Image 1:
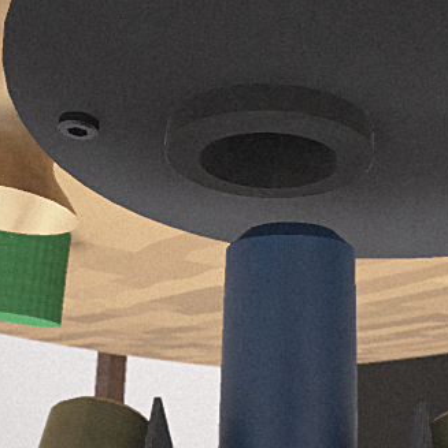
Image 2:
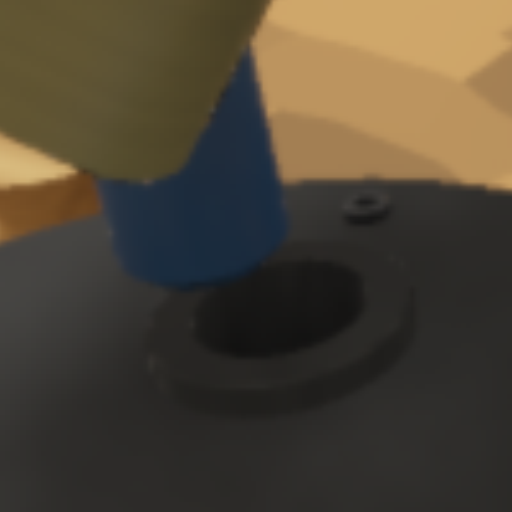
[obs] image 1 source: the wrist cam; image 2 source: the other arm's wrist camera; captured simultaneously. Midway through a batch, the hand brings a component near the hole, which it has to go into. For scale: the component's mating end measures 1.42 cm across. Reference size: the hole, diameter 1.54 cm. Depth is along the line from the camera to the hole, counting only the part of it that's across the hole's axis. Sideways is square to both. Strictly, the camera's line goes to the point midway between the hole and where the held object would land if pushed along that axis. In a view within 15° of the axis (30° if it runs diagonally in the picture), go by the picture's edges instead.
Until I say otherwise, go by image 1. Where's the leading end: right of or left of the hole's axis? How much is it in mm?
Right, 2.6 mm
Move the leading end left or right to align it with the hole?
Left
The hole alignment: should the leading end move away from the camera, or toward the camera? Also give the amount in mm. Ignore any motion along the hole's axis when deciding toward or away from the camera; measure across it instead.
Toward, 4.2 mm
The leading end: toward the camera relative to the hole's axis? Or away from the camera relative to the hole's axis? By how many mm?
Away, 4.2 mm
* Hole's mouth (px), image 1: [269, 163]
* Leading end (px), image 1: [290, 235]
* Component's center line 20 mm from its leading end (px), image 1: [288, 416]
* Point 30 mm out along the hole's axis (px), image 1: [261, 446]
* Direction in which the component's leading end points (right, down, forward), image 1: [0.01, -0.89, 0.46]
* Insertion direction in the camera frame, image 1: [0.01, -0.89, 0.46]
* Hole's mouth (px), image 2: [280, 306]
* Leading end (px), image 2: [208, 257]
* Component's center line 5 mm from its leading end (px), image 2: [196, 206]
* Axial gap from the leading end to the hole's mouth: 7.0 mm
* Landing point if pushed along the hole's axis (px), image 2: [225, 325]
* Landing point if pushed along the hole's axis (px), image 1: [291, 178]
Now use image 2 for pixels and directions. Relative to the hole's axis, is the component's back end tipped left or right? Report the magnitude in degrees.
0°
